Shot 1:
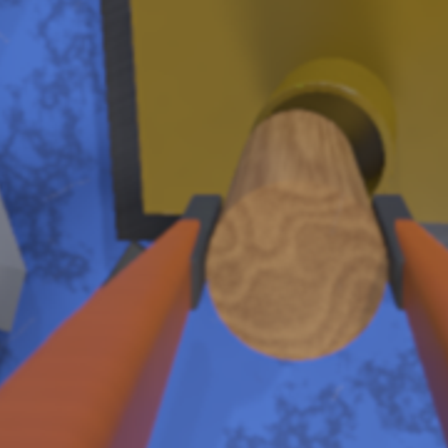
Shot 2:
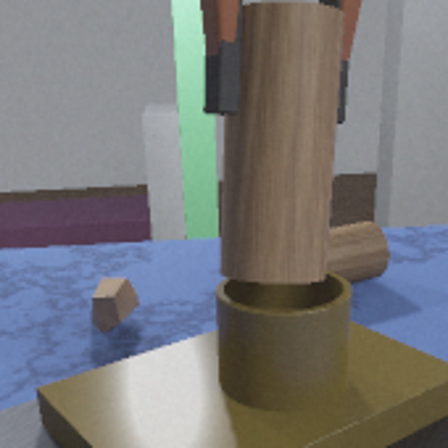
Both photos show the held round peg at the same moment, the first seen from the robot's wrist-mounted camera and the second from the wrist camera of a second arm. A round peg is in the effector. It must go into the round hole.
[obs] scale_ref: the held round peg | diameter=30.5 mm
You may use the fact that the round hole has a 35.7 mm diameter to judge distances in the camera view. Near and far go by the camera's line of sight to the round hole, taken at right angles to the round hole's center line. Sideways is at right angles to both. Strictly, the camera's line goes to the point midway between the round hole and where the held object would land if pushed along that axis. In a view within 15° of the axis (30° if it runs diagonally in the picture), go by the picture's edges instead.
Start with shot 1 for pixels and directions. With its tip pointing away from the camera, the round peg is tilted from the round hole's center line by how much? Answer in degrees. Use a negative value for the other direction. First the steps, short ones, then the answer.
Tip at [297, 168]
50 mm back along its center line: [297, 232]
If it were straight, that would be at [255, 260]
The difference has a component of 40.2 px closer to the camera
At about 4.72 px/mm, that's 40.2 / 4.72 = 8.5 mm
Its back end leans asin(8.5 / 50) = 10° that way, so its tip points farther from the camera
=> +10
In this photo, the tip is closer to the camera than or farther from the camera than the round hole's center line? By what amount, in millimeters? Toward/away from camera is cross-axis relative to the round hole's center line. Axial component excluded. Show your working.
Shot 1: tip at [297, 168], round hole at [320, 154]
Shot 2: tip at [272, 274], round hole at [283, 287]
Let g be the gap along the axis, d the offset away from shot 1's camera, and s the offset to the right in shot 1
s ≈ -4.4 mm
In shot 1 it looks 5.4 mm out along the axis: 0.36 g + 0.93 d + 0.03 s = 5.4
In shot 2 it looks 3.6 mm out along the axis: 0.93 g - 0.34 d + 0.1 s = 3.6
Solving: g = 5.7 mm, d = 3.7 mm
=> farther, 3.7 mm
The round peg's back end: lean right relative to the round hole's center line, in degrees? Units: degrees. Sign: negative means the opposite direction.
+6
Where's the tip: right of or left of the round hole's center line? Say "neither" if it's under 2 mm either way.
left
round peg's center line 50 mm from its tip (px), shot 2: [281, 90]
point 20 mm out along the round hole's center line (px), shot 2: [283, 221]
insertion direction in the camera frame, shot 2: [0.04, 0.91, 0.42]
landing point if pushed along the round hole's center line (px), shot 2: [272, 293]
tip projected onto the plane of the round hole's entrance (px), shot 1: [300, 160]
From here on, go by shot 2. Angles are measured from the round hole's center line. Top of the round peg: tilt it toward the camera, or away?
Toward
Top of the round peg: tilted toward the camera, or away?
Away
